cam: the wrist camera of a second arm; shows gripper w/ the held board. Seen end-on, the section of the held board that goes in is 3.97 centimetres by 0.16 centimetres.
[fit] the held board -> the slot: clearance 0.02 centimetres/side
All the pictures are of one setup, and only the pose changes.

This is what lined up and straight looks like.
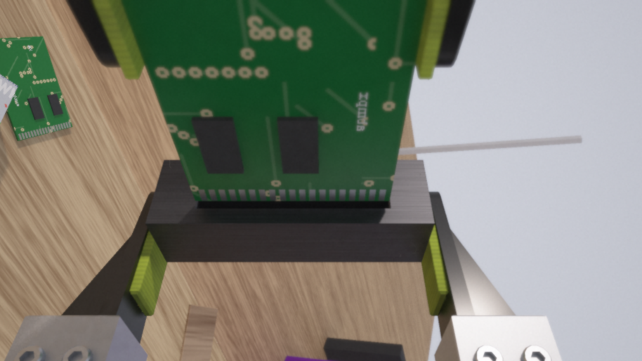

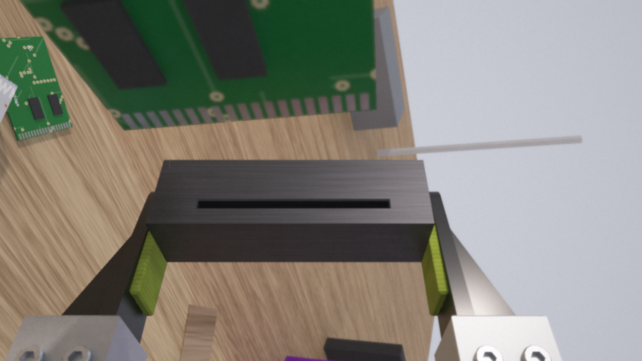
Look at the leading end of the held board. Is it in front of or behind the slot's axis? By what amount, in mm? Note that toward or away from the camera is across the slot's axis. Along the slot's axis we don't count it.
in front, 3.1 mm
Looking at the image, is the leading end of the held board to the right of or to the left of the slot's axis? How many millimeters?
left, 6.0 mm
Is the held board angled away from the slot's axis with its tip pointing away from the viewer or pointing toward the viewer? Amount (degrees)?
away, 6 degrees
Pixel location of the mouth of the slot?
(293, 203)
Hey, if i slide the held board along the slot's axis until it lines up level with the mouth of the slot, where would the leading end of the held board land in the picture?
(265, 219)
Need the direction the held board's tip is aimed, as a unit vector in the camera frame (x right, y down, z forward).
[0.12, 0.50, 0.86]
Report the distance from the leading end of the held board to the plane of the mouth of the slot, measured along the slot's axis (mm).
28.1 mm

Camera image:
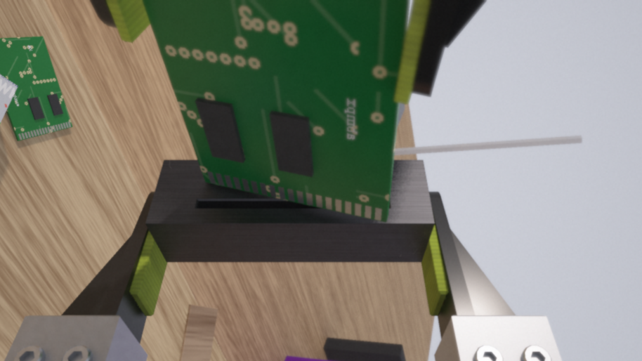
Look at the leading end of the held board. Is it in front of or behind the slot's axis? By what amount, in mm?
behind, 0.2 mm
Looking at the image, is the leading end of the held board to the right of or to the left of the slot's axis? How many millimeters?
0.0 mm
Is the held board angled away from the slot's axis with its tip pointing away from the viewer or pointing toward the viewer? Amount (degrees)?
toward, 4 degrees
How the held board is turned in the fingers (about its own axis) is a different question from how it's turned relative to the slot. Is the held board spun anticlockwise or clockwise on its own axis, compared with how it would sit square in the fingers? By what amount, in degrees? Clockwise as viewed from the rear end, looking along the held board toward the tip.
0 degrees
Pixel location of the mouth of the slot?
(293, 203)
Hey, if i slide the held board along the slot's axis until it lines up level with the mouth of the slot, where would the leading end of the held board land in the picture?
(293, 203)
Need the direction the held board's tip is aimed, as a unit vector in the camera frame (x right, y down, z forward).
[0.04, 0.67, 0.74]
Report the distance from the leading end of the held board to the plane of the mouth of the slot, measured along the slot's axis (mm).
1.4 mm
